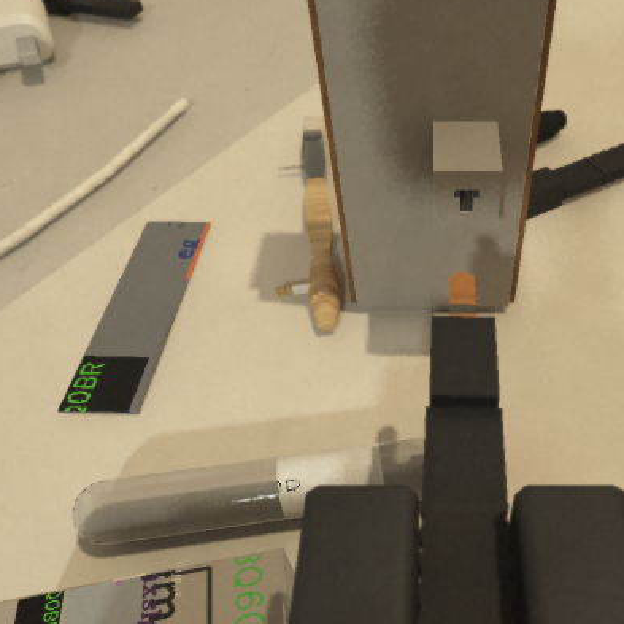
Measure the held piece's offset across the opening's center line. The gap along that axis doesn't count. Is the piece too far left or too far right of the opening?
left
